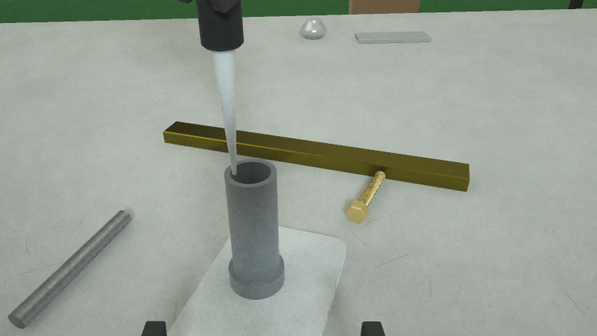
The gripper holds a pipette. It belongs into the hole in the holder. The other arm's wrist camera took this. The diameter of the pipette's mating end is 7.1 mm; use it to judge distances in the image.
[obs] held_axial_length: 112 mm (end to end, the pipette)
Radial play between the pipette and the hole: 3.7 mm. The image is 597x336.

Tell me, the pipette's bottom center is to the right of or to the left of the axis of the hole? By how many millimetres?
6 mm left

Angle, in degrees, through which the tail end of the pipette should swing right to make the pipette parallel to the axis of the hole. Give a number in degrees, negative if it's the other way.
0.2

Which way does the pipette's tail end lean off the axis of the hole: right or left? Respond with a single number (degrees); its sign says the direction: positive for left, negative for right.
0.2

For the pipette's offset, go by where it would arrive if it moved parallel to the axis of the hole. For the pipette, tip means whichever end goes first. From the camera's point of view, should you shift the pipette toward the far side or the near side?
The far side

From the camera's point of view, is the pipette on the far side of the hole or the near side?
The near side

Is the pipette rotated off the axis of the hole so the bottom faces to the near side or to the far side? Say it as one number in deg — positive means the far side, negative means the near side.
-0.3

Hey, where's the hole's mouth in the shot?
(250, 172)

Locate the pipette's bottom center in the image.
(234, 173)

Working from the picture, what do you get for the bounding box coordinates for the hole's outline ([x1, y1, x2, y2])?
[229, 161, 271, 183]

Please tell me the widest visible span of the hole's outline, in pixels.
41

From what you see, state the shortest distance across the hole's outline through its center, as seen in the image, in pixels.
22

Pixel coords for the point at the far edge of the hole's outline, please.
(249, 161)

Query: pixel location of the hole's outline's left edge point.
(229, 174)

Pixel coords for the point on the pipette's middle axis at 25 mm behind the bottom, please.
(228, 105)

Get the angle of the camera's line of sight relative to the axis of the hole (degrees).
57.7

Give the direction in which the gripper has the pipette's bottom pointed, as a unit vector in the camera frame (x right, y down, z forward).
[0.03, 0.86, 0.52]

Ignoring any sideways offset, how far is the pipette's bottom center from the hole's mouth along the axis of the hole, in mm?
3 mm

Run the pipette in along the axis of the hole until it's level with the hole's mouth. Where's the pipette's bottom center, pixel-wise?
(235, 181)

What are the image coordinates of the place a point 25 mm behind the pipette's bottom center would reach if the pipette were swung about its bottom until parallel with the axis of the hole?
(228, 105)

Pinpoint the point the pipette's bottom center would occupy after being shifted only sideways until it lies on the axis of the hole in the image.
(250, 165)
